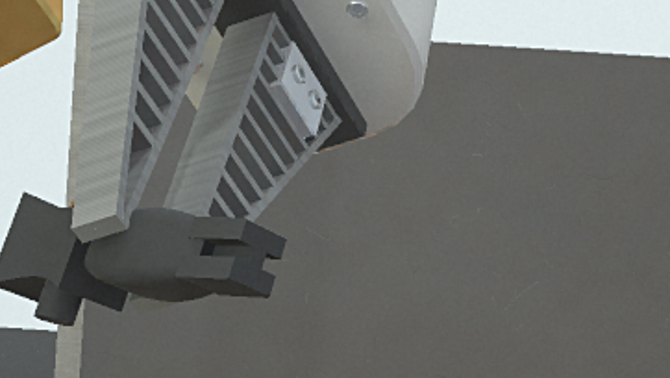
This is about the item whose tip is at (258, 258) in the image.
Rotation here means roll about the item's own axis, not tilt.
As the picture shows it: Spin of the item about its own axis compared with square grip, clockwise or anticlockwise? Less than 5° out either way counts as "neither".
anticlockwise
